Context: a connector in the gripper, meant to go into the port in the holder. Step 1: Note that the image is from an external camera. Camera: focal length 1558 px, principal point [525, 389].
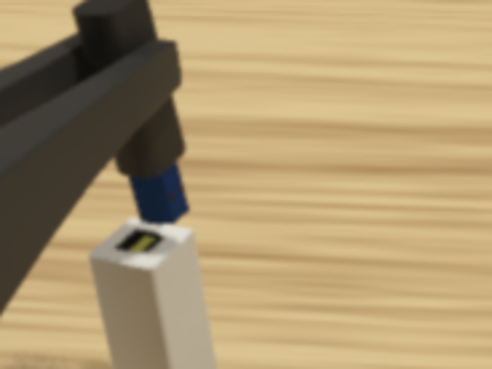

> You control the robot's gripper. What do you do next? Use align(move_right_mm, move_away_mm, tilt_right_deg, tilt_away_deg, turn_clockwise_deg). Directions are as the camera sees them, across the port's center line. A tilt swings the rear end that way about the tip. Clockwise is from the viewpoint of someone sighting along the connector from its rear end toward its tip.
align(-6.0, 4.3, 4, -2, -1)
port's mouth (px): [140, 241]
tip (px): [167, 215]
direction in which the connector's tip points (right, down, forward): [0.10, 0.81, 0.58]
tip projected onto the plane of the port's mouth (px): [173, 247]
